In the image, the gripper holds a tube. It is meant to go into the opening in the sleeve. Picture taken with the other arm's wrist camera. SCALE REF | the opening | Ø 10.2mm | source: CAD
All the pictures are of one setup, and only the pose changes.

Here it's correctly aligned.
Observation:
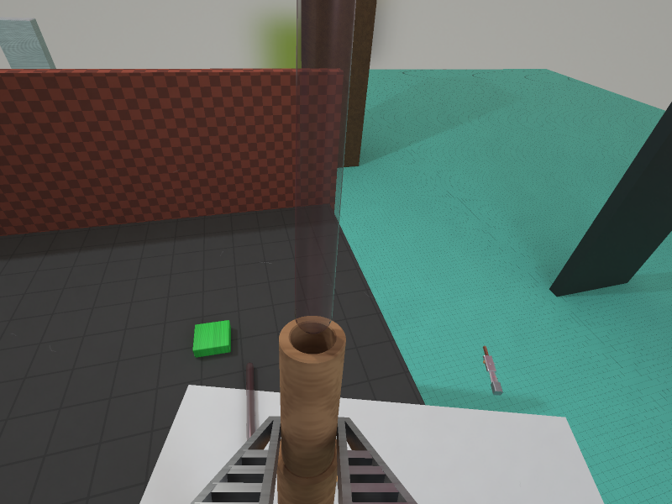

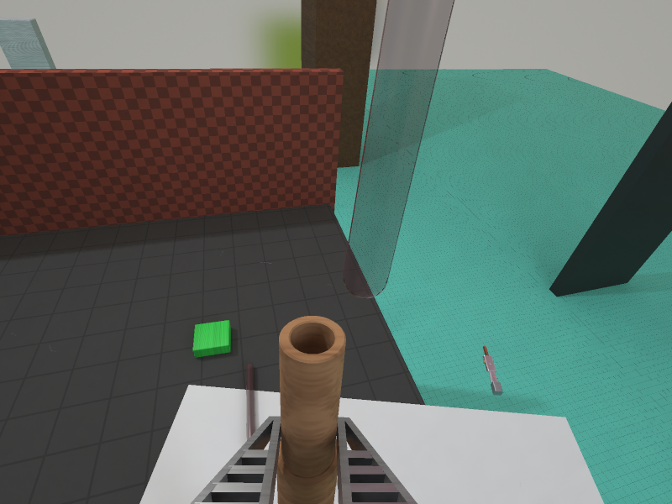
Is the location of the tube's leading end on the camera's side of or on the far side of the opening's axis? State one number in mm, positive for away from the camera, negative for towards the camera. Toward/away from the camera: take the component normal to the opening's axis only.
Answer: -5.8
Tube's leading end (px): (361, 293)
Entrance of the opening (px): (312, 336)
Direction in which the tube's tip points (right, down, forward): [-0.13, 0.87, 0.47]

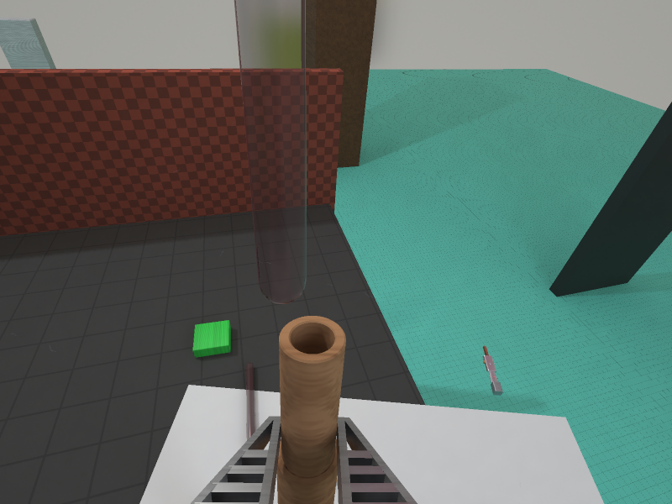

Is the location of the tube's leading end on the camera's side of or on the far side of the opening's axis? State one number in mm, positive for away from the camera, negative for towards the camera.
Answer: -7.9
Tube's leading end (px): (283, 298)
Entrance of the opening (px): (312, 336)
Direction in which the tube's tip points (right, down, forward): [-0.04, 0.86, 0.51]

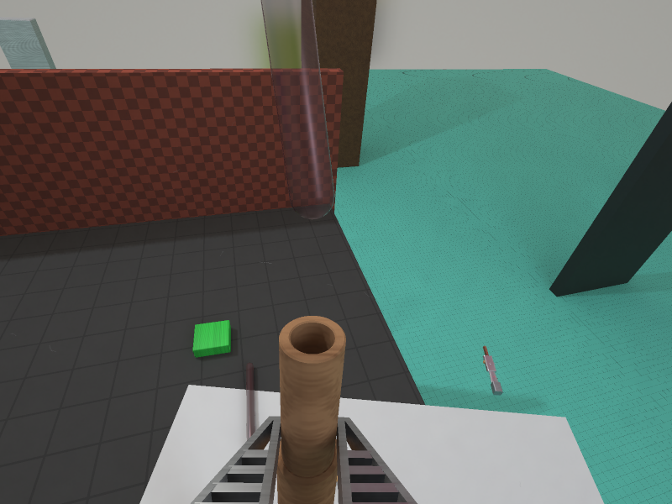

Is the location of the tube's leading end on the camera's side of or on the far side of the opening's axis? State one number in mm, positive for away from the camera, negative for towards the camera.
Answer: -0.2
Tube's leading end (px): (315, 218)
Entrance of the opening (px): (312, 336)
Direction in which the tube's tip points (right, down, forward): [0.12, 0.97, 0.22]

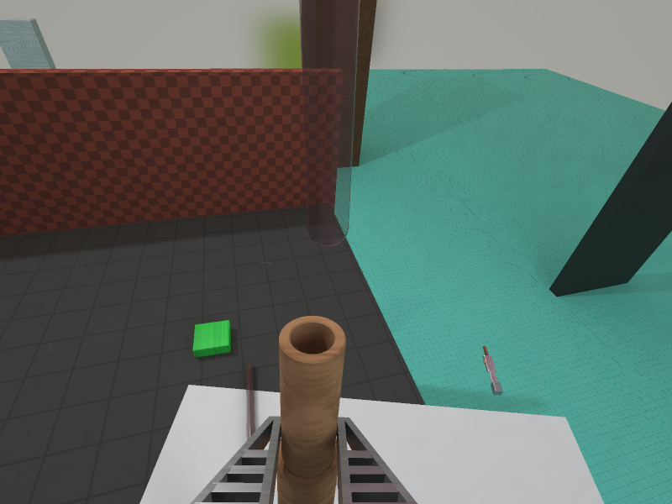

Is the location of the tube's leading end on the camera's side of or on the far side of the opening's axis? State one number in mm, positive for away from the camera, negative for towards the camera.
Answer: 4.1
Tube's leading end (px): (328, 242)
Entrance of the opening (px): (312, 336)
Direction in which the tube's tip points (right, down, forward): [-0.02, 0.80, 0.60]

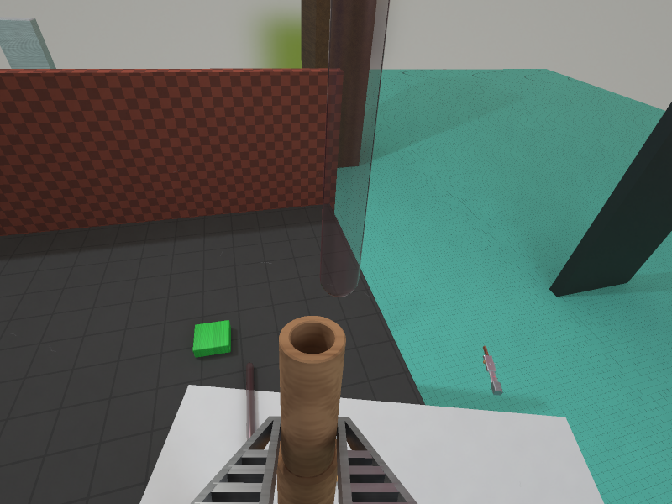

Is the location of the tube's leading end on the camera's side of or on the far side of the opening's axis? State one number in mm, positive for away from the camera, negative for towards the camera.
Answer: 2.0
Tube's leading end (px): (338, 292)
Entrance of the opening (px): (312, 336)
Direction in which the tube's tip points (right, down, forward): [-0.06, 0.85, 0.52]

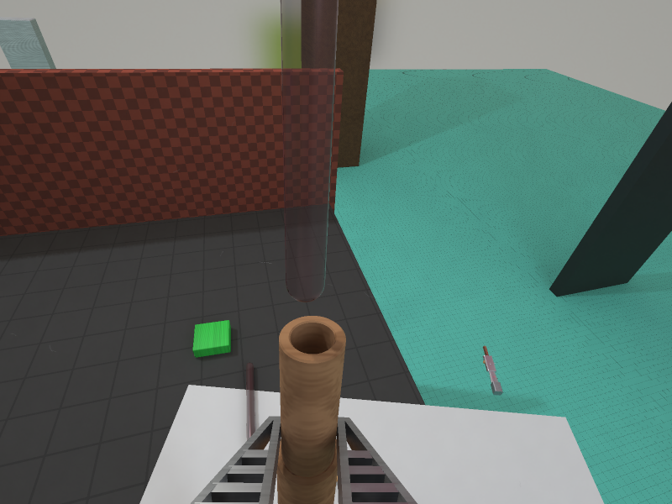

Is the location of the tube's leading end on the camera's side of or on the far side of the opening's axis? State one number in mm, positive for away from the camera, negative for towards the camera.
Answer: 1.2
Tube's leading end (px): (305, 298)
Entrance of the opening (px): (312, 336)
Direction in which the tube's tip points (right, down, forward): [-0.05, 0.87, 0.48]
